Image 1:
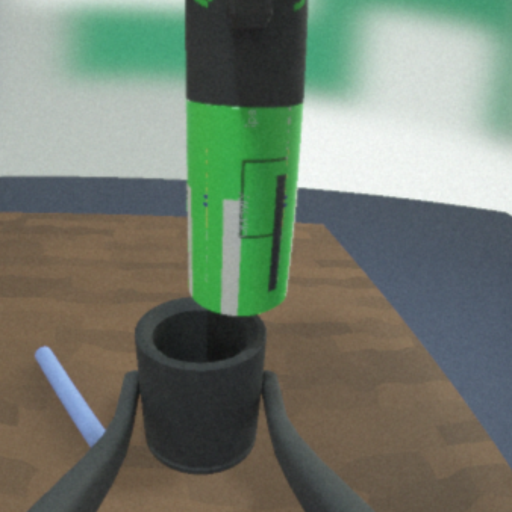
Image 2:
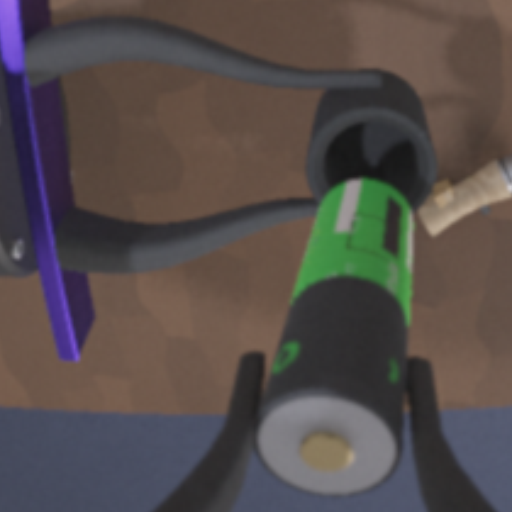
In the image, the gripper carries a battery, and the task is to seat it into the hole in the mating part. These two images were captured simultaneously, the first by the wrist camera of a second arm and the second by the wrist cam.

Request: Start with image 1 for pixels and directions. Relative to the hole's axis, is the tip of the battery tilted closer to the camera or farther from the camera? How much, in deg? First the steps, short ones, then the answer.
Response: If it were straight, the battery would be seen about 62° from end-on
It's seen about 57° from end-on
Its tail end leans 62 - 57 = 5° closer to the camera, so its tip points farther from the camera
Answer: farther, 5°

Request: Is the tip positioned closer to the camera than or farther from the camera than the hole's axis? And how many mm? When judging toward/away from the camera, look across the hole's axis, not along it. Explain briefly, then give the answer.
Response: Image 1: tip at (237, 288), hole at (200, 327)
Image 2: tip at (365, 222), hole at (371, 170)
Let g be the gap along the axis, d the offset away from image 1's camera, and s the offset to the right in image 1
s ≈ 8.0 mm
In image 1 it looks 8.4 mm out along the axis: 0.84 g + 0.55 d - 0.03 s = 8.4
In image 2 it looks -1.7 mm across the axis (right is positive): 1.0 d - 0.09 s = -1.7
Solving: g = 10.9 mm, d = -1.0 mm
Answer: closer, 1.0 mm
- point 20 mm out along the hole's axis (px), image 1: (200, 247)
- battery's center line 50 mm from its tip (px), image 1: (245, 44)
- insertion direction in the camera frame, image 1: [0.00, 0.89, 0.45]
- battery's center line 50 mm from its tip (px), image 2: (341, 361)
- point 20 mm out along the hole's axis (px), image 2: (372, 207)
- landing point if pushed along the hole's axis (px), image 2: (364, 201)
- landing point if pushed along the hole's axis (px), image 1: (235, 330)
